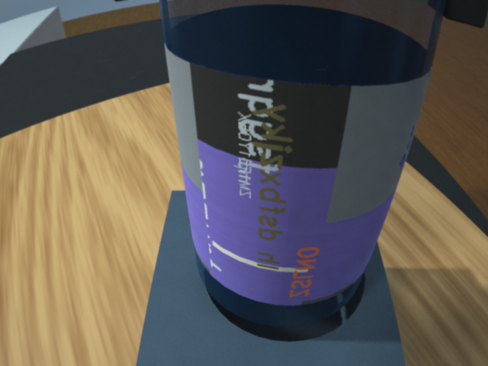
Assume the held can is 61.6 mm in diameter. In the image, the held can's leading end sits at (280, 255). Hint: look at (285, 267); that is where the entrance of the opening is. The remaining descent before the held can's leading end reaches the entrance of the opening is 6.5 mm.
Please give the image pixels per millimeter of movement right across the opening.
2.6
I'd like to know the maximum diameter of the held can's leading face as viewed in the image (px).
154 px
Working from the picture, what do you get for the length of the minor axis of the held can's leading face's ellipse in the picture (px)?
121 px
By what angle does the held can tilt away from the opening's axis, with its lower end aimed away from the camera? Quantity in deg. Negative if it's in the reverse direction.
0.0
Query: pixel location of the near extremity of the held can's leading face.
(270, 323)
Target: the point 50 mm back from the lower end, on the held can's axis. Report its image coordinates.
(292, 139)
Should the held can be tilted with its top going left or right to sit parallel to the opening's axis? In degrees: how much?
0.0°
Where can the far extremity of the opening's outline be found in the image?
(292, 210)
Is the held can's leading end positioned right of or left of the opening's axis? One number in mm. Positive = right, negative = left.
-3
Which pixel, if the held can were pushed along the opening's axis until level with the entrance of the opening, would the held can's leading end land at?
(279, 266)
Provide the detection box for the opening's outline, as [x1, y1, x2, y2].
[203, 210, 364, 340]
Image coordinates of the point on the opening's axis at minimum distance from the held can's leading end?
(287, 256)
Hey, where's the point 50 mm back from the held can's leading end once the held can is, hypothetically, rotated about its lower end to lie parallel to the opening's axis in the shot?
(292, 139)
